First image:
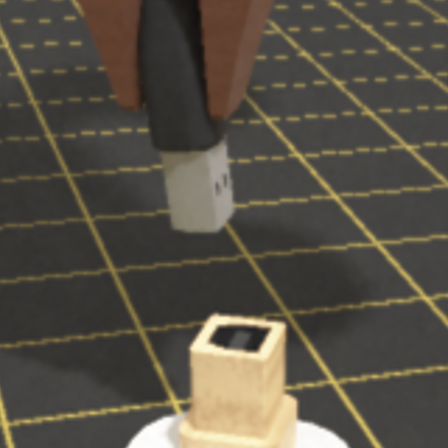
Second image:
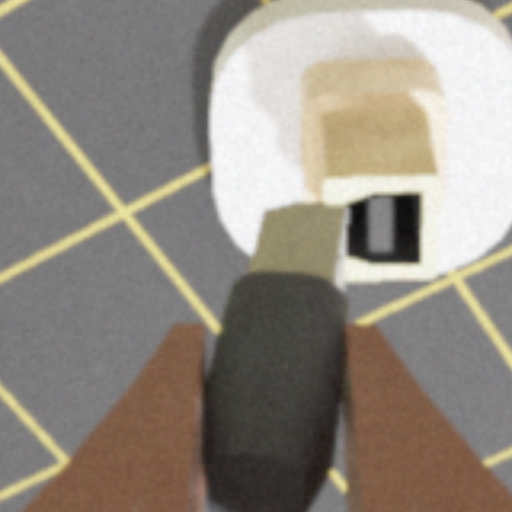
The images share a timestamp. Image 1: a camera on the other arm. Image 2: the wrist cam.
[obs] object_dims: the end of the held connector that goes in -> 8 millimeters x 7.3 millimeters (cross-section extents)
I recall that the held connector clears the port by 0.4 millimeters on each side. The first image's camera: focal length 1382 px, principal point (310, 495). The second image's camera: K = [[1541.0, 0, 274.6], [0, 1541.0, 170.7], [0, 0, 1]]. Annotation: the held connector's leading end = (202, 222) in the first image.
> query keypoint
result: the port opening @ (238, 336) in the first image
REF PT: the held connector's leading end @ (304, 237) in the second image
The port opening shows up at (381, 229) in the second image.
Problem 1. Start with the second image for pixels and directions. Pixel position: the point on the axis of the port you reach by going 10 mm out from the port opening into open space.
(388, 290)

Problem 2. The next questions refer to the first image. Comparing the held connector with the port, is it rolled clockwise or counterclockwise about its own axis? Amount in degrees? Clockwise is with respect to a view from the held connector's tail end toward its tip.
Clockwise, 2°

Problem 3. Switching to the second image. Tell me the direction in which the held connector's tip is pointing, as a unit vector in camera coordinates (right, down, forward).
[0.12, -0.52, 0.84]

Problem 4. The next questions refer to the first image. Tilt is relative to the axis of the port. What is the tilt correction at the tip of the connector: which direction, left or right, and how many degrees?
Left, 7°

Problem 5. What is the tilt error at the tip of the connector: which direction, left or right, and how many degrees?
Right, 7°

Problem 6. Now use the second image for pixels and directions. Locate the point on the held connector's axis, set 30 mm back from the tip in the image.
(259, 474)

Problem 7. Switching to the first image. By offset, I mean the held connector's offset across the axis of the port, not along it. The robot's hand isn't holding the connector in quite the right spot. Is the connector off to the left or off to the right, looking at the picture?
It's off to the left.

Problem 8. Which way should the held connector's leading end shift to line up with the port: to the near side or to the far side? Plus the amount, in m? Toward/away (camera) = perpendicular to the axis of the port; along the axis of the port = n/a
Near side, 0.010 m

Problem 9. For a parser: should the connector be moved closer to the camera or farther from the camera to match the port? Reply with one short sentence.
It should be moved closer to the camera.

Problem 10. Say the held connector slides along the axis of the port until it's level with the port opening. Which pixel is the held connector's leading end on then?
(204, 306)

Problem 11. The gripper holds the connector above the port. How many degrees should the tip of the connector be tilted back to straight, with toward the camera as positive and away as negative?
-2°

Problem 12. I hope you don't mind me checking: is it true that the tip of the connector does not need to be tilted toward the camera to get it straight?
Yes

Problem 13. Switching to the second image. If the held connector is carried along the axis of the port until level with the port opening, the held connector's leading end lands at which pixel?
(302, 158)

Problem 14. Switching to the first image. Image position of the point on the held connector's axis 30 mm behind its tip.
(172, 8)

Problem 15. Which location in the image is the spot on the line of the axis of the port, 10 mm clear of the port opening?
(238, 272)
